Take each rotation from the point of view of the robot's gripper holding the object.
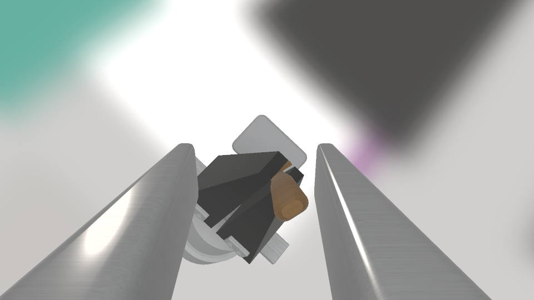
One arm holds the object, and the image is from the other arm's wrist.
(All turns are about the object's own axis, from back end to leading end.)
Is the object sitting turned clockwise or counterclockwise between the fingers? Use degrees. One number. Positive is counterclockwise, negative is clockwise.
14.1

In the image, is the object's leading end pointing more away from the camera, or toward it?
Toward
